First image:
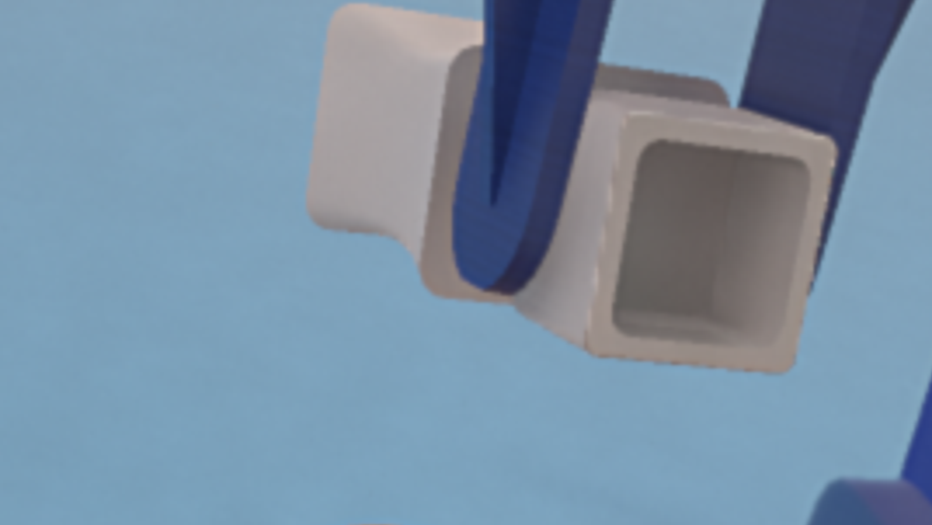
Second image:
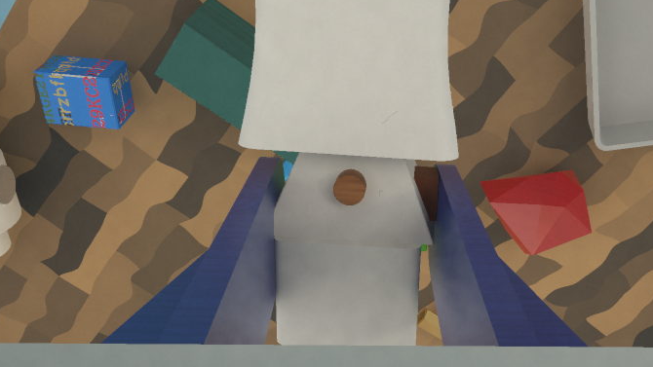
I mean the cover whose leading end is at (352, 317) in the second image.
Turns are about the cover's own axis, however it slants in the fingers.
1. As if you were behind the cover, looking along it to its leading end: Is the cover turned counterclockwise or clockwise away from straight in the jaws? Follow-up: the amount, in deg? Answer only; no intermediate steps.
clockwise, 5 deg
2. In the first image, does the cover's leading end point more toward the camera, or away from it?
toward
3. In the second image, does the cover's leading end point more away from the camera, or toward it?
away
